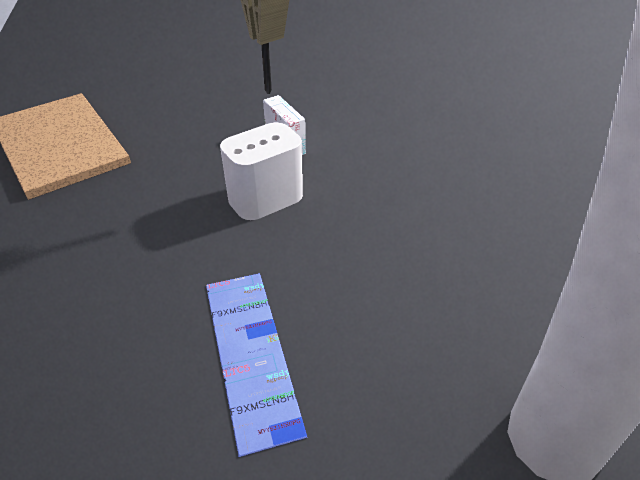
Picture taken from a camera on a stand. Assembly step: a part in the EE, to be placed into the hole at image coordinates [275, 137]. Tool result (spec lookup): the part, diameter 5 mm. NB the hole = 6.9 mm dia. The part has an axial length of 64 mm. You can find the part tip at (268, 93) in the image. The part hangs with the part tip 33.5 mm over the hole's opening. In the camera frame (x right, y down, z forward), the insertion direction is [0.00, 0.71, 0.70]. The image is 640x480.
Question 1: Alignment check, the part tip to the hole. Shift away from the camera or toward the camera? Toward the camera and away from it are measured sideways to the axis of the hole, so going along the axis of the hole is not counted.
Toward
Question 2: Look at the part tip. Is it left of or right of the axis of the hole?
Left
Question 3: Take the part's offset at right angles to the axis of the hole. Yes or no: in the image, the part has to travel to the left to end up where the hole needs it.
No
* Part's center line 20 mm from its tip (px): (266, 66)
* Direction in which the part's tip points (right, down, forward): [0.00, 0.71, 0.70]
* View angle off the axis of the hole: 56°
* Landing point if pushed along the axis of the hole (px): (271, 133)
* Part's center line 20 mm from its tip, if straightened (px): (266, 66)
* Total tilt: 0°
